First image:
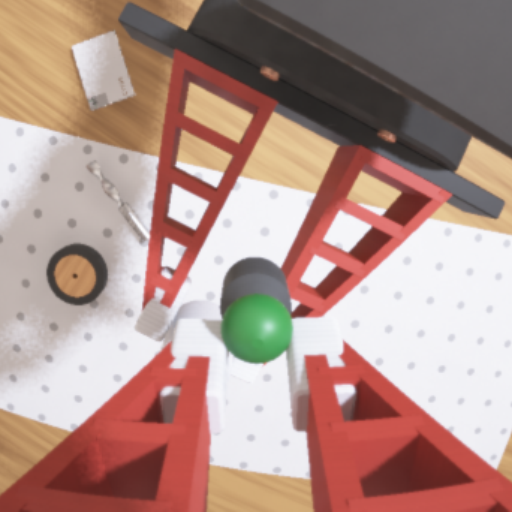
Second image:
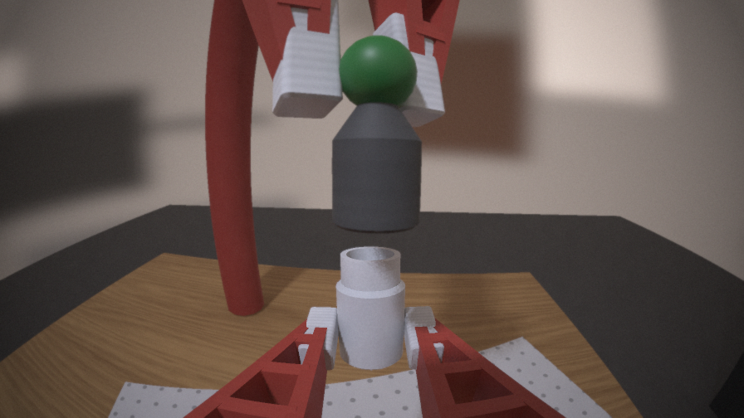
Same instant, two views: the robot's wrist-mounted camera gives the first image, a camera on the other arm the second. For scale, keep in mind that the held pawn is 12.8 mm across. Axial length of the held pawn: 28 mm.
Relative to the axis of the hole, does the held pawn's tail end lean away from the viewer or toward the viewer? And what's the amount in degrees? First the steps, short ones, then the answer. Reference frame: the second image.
If it were straight, the held pawn would be seen about 81° from end-on
It's seen about 77° from end-on
Its tail end leans 81 - 77 = 4° toward the viewer, so its leading end points away from the viewer
Answer: toward, 4°

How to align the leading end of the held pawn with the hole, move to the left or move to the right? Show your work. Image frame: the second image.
Leading end at [376, 223], hole at [370, 253]
Gap along the axis ≈ 14.4 mm
Pushed straight in, it lands at [376, 311]
Its miss has a component of 5.2 px to the right
Scale that way ≈ 4.6 px/mm
Offset = 5.2 / 4.6 = 1.1 mm
Answer: left

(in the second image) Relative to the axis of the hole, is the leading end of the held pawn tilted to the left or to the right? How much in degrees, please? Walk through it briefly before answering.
Leading end at [376, 223]
20 mm back along its center line: [377, 87]
If it were straight, that would be at [375, 89]
The difference has a component of 2.0 px to the right
At about 6.84 px/mm, that's 2.0 / 6.84 = 0.3 mm
Its tail end leans asin(0.3 / 20) = 1° that way, so its leading end points to the left
Answer: left, 1°

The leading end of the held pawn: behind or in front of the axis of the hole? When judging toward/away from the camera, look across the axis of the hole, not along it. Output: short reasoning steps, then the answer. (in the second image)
The second image: leading end at [376, 223], hole at [370, 253]
The first image: leading end at [254, 286], hole at [190, 384]
Let g be the gap along the axis, d the offset away from the second image's camera, and s the offset to the right in the second image
s ≈ 1.1 mm
In the second image it looks 4.5 mm out along the axis: 0.97 g + 0.26 d = 4.5
In the first image it looks -21.8 mm out along the axis: 0.54 g + 0.81 d - 0.22 s = -21.8
Solving: g = 14.3 mm, d = -36.2 mm
Answer: in front

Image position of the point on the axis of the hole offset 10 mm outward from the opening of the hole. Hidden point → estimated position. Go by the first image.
[185, 407]

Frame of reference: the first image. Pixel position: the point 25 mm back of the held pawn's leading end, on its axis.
[257, 336]

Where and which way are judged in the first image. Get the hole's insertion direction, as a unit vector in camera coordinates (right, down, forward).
[-0.03, -0.09, 1.00]

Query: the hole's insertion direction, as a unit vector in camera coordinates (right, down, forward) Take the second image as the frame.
[0.00, 0.99, 0.11]

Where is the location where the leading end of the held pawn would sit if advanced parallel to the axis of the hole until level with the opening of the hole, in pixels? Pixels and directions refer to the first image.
[254, 263]

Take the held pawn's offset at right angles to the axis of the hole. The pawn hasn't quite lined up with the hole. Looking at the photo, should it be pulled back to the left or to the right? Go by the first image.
It should be pulled back to the left.
